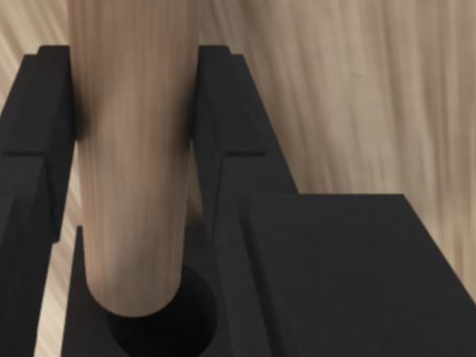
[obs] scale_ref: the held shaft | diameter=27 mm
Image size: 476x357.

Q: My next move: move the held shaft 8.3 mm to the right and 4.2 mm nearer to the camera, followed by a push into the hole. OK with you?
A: Yes. It's already straight, so go ahead.
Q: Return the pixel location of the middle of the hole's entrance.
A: (161, 307)
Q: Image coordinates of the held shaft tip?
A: (133, 270)
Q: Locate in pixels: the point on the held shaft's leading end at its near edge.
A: (131, 316)
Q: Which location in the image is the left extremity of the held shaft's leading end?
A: (86, 268)
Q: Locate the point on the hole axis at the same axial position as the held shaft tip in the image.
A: (162, 285)
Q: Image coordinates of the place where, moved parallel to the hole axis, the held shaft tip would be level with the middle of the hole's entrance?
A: (133, 293)
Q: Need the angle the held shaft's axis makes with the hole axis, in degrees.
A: 1
